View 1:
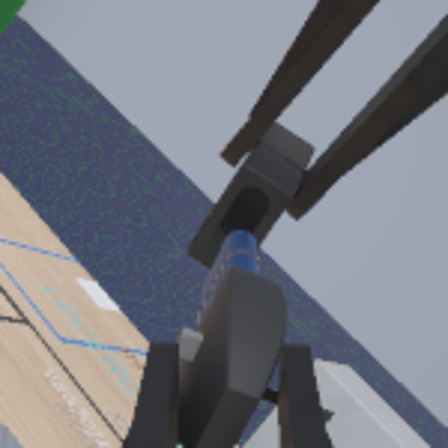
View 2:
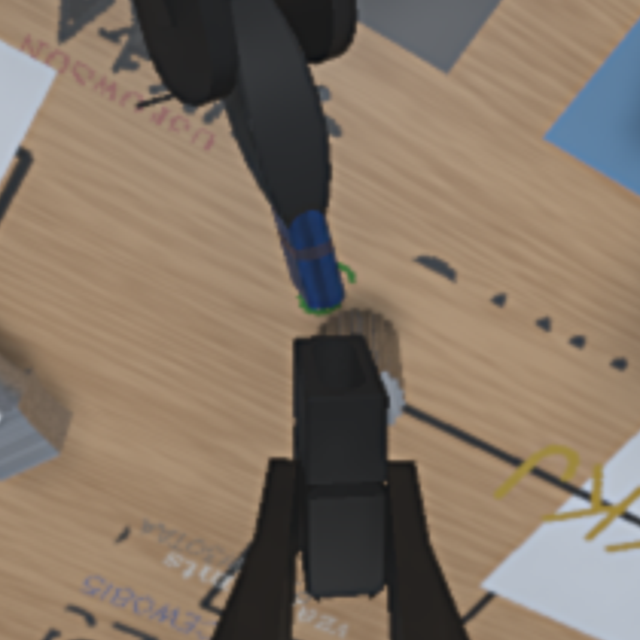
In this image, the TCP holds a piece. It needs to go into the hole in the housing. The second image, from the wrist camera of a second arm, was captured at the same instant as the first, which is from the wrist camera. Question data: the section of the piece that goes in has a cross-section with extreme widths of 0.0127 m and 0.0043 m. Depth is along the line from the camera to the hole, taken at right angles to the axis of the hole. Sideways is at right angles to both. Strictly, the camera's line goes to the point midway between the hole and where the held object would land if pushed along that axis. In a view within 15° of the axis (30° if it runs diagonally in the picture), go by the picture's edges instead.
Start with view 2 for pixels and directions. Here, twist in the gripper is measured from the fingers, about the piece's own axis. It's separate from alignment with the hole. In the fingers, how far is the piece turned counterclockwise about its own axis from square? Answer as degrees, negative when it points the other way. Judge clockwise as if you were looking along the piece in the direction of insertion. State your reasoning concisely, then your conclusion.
Across its tip, its midline runs from (300, 295) to (336, 283)
Square in the fingers, that would run from (303, 297) to (333, 282)
So it's rolled about 23° clockwise
Final answer: -23

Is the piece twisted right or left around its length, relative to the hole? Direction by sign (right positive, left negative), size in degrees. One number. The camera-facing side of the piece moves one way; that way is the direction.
7

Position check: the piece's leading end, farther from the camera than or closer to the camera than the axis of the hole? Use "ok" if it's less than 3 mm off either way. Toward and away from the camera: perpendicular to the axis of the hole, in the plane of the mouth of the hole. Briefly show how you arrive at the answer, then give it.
View 2: tip at (318, 289), hole at (337, 363)
View 1: tip at (228, 266), hole at (237, 225)
Let g be the gap along the axis, d the offset away from view 2's camera, and s the offset to the right in view 2
s ≈ -2.1 mm
In view 2 it looks 7.9 mm out along the axis: 0.92 g + 0.4 d = 7.9
In view 1 it looks 5.5 mm out along the axis: 0.42 g + 0.89 d - 0.15 s = 5.5
Solving: g = 7.6 mm, d = 2.2 mm
Final answer: ok

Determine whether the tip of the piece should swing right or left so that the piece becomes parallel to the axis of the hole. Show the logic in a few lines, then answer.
Tip at (318, 289)
30 mm back along its center line: (246, 18)
If it were straight, that would be at (318, 8)
The difference has a component of 71.1 px left
At about 9.91 px/mm, that's 71.1 / 9.91 = 7.2 mm
Its back end leans asin(7.2 / 30) = 14° that way, so its tip points right
Final answer: Left
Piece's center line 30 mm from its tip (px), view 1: (226, 411)
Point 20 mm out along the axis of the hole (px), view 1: (203, 284)
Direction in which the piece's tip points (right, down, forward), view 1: [0.03, -0.39, 0.92]
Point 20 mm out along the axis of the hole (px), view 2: (338, 183)
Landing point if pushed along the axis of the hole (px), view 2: (318, 355)
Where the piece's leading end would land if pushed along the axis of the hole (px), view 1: (240, 245)
